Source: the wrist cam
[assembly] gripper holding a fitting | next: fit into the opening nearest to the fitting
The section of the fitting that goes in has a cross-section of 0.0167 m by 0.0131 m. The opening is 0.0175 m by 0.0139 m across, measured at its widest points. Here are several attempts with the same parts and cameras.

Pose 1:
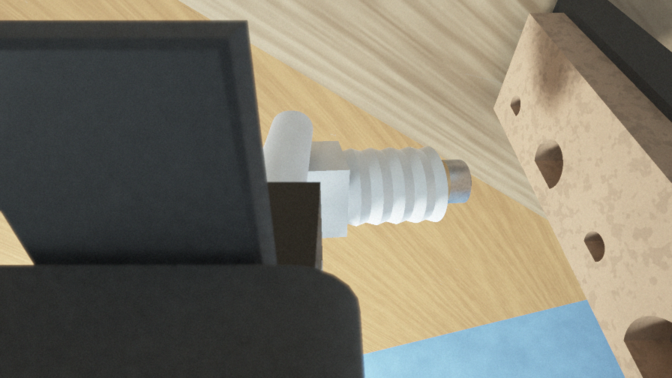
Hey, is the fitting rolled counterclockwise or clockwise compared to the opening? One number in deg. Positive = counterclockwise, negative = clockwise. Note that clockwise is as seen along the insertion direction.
+20
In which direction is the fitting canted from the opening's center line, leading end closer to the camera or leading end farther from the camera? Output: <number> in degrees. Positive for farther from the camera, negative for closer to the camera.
+7
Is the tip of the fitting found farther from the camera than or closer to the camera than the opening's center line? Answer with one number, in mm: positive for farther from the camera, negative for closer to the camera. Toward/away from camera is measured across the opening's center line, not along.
+7

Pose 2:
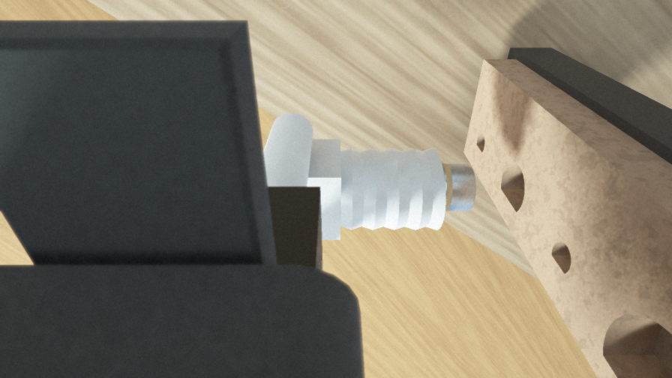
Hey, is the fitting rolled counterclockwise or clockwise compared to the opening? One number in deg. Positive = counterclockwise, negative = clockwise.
0
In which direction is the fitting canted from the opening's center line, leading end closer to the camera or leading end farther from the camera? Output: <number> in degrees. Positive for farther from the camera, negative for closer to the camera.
0
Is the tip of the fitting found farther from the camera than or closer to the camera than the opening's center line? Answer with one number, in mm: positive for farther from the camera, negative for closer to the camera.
0

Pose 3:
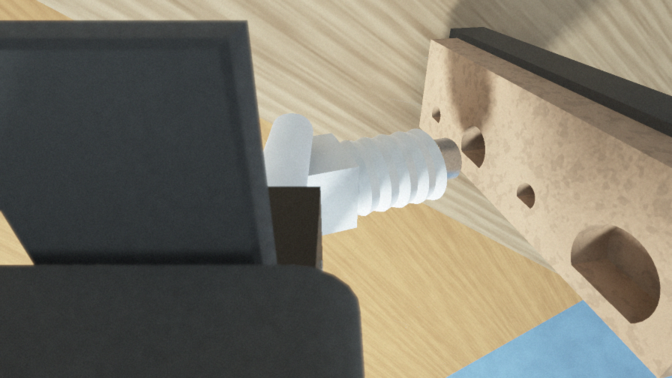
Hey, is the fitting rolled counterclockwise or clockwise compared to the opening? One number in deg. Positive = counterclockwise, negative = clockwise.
0
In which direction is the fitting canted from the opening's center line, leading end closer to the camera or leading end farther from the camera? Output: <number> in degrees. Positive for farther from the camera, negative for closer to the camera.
+7
